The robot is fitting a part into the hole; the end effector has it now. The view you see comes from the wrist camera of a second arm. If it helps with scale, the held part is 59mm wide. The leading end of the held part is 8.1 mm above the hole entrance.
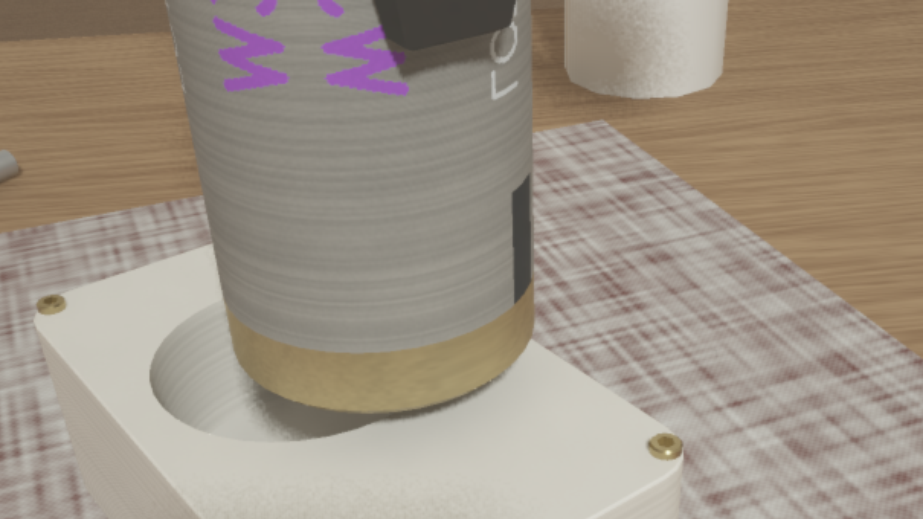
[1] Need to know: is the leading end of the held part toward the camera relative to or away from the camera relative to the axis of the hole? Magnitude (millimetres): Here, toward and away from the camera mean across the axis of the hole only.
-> toward, 9.0 mm
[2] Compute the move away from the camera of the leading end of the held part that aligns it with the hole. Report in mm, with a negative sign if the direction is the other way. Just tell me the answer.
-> 9.0
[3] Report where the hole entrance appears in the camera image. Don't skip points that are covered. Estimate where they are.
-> x=301, y=352
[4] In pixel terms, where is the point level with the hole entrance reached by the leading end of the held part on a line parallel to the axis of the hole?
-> x=389, y=365
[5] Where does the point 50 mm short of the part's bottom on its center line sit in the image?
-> x=360, y=85
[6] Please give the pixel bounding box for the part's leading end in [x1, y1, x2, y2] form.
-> [245, 264, 524, 413]
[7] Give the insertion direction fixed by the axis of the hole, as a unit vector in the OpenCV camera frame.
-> [0.02, 0.81, 0.58]
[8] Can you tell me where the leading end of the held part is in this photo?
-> x=385, y=331
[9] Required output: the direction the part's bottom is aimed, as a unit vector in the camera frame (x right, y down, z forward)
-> [0.02, 0.81, 0.58]
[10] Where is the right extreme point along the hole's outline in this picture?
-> x=447, y=334
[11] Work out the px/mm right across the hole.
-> 4.9
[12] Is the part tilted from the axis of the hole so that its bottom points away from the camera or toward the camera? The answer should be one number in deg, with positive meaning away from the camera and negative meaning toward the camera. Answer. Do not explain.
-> 0
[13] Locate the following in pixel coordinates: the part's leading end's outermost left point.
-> x=245, y=348
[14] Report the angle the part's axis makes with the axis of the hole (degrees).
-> 0 deg
